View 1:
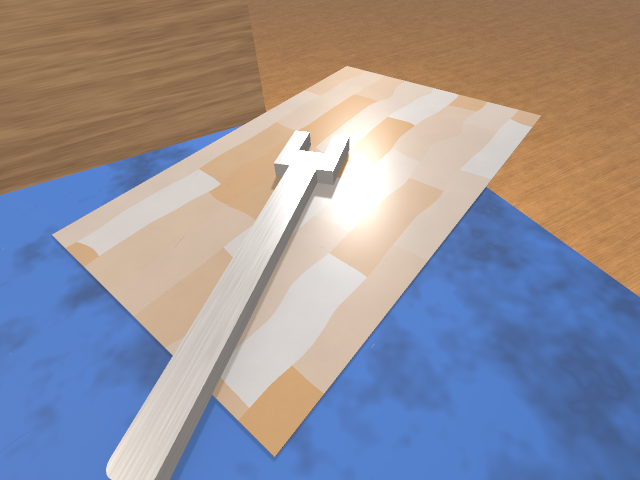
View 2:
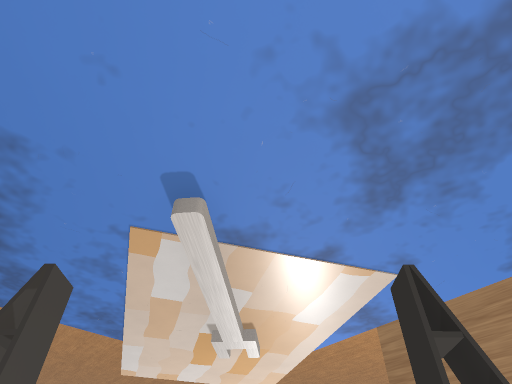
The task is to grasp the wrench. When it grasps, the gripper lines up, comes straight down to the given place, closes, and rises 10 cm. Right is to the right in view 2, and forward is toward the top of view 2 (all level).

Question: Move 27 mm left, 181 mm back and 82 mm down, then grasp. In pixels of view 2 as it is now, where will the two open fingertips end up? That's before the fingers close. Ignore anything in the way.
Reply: (153, 301) and (276, 302)

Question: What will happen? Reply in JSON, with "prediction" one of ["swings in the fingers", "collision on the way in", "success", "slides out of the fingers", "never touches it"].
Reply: {"prediction": "success"}

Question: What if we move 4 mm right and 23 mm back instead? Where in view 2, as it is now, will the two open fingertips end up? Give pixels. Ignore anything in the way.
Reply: (99, 309) and (388, 310)

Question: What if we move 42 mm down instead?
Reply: (105, 182) and (367, 181)
